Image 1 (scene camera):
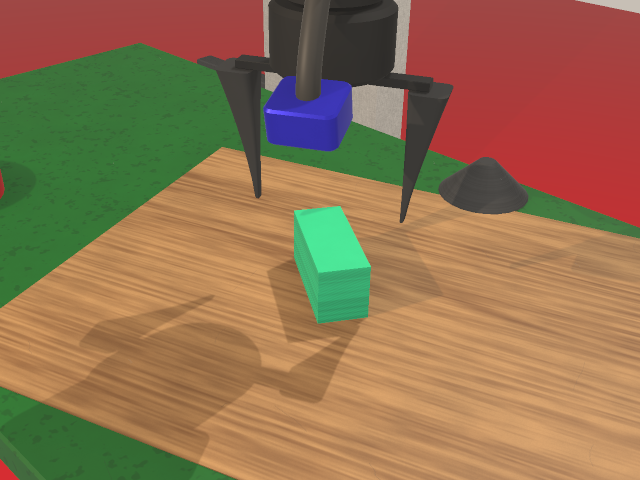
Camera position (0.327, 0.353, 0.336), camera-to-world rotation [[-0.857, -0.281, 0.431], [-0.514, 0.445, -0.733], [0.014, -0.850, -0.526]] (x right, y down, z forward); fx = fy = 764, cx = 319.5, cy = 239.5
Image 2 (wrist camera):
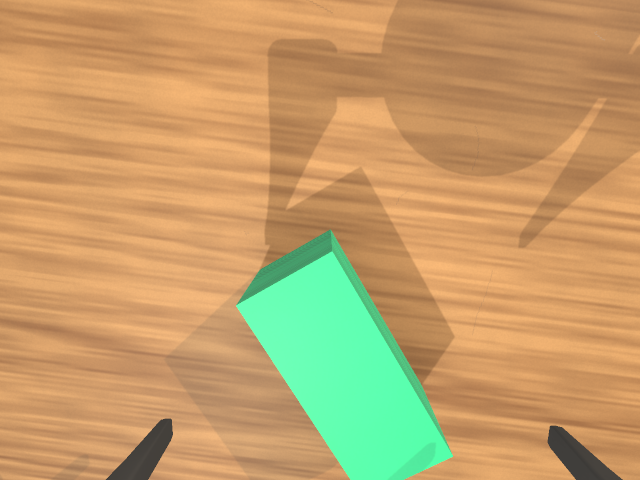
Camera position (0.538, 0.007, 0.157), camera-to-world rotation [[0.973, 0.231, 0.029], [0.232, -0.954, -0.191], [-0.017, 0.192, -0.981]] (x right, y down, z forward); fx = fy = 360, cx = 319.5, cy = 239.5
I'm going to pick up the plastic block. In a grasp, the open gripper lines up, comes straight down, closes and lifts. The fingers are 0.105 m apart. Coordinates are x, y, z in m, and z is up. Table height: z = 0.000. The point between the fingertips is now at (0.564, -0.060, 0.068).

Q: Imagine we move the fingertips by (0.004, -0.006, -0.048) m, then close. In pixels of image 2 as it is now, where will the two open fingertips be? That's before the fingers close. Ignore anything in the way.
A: (228, 361) and (481, 365)

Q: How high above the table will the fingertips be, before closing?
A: 0.020 m

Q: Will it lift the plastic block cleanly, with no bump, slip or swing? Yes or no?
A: Yes

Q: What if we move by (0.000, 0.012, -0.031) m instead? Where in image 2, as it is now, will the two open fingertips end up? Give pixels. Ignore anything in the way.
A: (213, 339) and (506, 343)

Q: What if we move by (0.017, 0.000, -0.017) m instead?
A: (245, 402) and (566, 407)
